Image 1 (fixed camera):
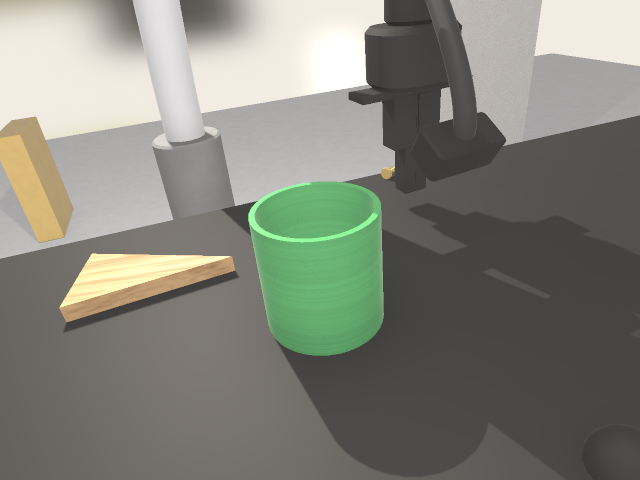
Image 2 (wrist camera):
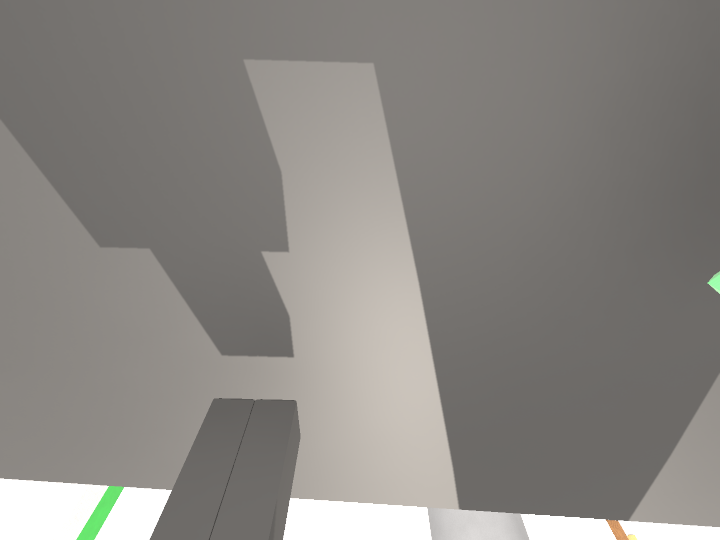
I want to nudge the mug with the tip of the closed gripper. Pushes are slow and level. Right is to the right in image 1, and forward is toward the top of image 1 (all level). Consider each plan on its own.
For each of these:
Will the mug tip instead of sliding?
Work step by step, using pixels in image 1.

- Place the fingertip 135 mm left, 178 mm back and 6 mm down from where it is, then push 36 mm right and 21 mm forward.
Center of mass: [322, 267]
Path: [228, 343] to [291, 315]
The push is 10 mm up, and the edge of the base is 33 mm past the center of mass.
Tipping takes table friction over about 3.3, and most tables have less.
Answer: No

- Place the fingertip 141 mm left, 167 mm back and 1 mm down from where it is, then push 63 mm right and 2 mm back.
Center of mass: [322, 267]
Path: [219, 324] to [325, 319]
The push is 15 mm up, and the edge of the base is 35 mm past the center of mass.
Tipping takes table friction over about 2.3, and most tables have less.
Answer: No
